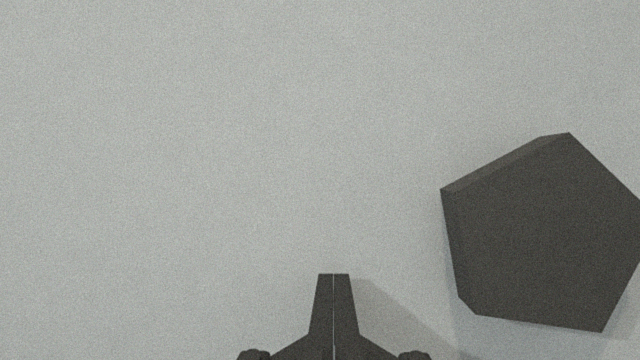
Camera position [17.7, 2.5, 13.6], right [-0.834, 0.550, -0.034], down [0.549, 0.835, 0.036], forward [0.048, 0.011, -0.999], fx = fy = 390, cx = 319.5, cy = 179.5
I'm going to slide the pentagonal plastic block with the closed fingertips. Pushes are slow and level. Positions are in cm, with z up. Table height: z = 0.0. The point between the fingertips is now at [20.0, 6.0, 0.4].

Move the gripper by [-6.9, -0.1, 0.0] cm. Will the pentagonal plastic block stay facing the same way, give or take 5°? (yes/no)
no
